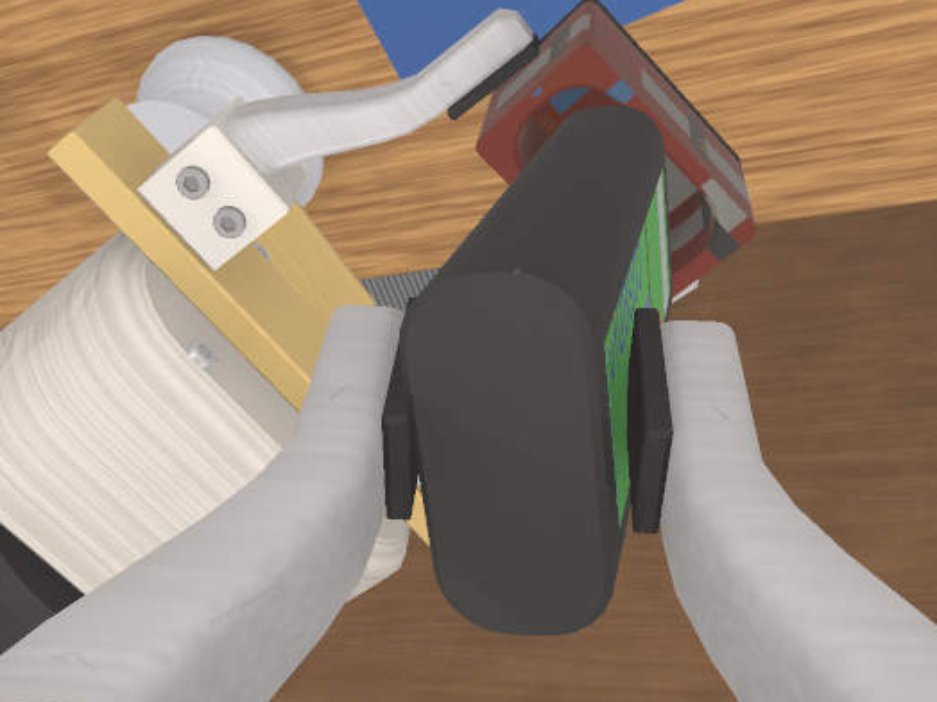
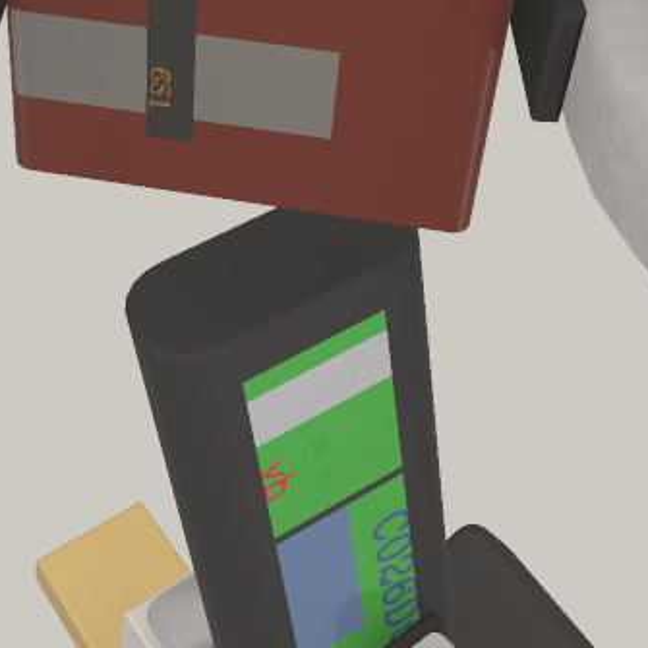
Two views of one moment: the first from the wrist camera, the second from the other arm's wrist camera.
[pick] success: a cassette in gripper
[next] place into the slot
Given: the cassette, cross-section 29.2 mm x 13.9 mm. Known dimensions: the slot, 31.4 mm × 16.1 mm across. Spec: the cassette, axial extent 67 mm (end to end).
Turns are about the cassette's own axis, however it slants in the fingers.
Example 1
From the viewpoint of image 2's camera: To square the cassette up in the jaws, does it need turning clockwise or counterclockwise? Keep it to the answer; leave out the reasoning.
counterclockwise
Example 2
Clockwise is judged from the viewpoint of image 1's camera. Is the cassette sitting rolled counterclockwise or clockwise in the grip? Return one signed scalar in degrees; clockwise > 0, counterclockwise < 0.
-9
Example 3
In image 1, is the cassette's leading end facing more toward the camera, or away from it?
away
